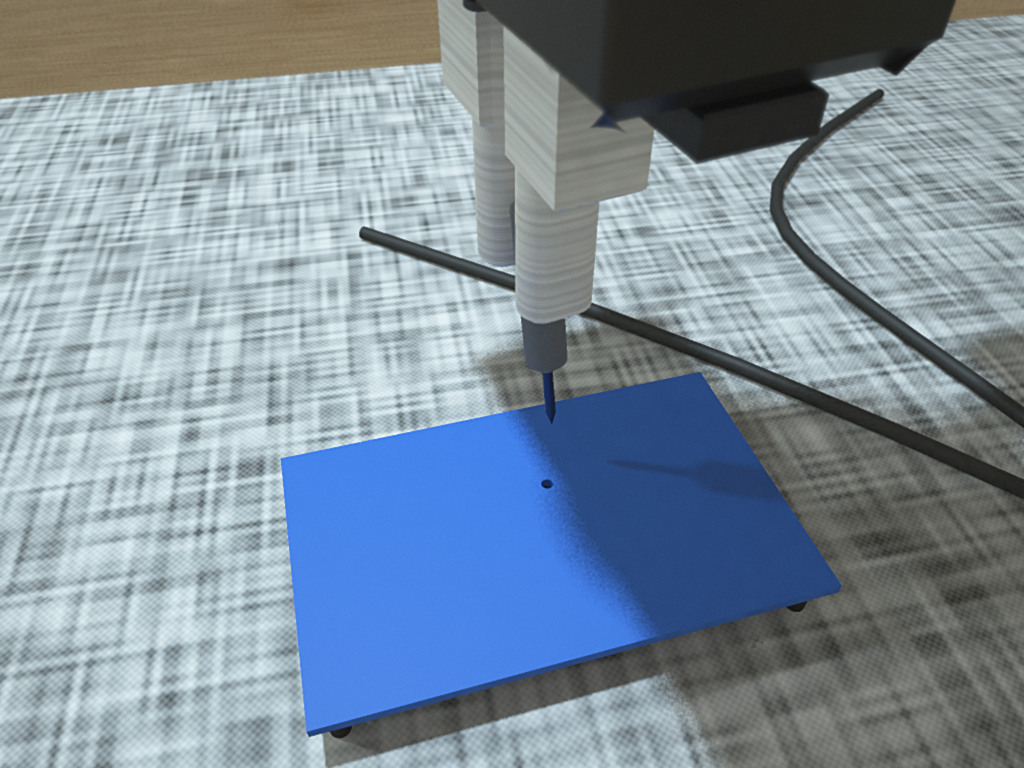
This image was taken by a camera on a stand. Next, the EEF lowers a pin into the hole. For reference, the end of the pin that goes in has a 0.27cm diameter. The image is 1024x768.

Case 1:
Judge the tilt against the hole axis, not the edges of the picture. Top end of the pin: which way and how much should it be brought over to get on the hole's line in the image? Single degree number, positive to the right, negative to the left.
5°

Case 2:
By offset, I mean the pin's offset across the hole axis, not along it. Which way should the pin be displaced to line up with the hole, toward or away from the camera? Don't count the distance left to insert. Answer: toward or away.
toward

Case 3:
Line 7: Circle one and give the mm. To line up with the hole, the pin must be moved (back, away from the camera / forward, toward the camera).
Forward, toward the camera, 11 mm

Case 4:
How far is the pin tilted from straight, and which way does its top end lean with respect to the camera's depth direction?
3 degrees, top end away from the camera

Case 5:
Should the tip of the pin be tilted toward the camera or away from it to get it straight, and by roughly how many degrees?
Away from the camera, 3°

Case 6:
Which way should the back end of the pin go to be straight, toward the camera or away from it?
Toward the camera, by 3°.
